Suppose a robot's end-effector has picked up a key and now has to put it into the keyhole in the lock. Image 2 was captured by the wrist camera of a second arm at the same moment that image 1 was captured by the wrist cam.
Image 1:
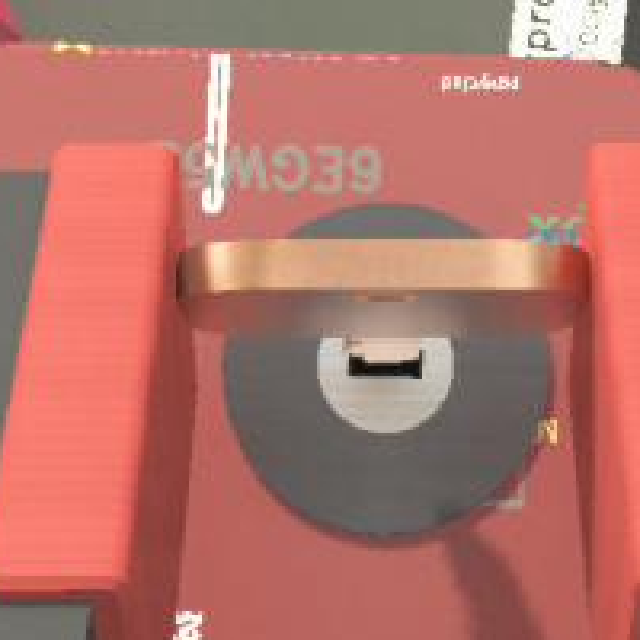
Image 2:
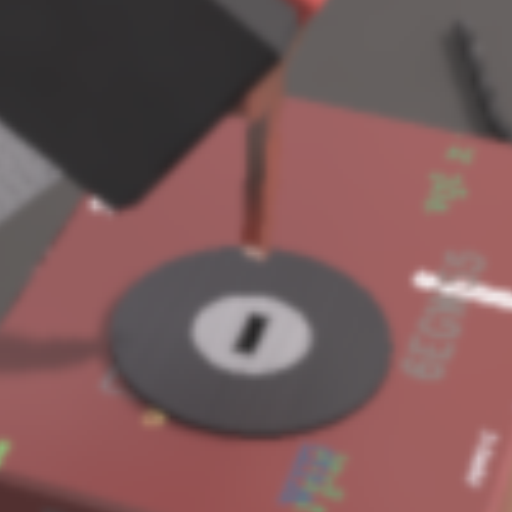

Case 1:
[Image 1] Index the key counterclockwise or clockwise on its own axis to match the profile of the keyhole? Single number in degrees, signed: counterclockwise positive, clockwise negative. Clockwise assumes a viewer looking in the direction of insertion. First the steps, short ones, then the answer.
Across its tip, its midline runs from (368,350) to (390,349)
Matched to the keyhole, that would run from (368,349) to (390,350)
So it's rolled about 2° counterclockwise
Answer: -2
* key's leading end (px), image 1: (379,349)
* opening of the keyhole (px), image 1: (385,363)
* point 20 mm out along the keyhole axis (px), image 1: (386,337)
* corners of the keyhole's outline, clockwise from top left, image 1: (348,349), (423,351), (422,378), (347,376)
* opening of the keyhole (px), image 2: (251,334)
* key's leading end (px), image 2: (258,251)
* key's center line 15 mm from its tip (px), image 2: (265,133)
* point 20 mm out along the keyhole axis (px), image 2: (261,184)
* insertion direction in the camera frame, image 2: [0.00, 0.74, 0.67]
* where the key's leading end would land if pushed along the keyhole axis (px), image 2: (252,330)
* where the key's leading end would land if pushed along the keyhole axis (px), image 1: (379,363)
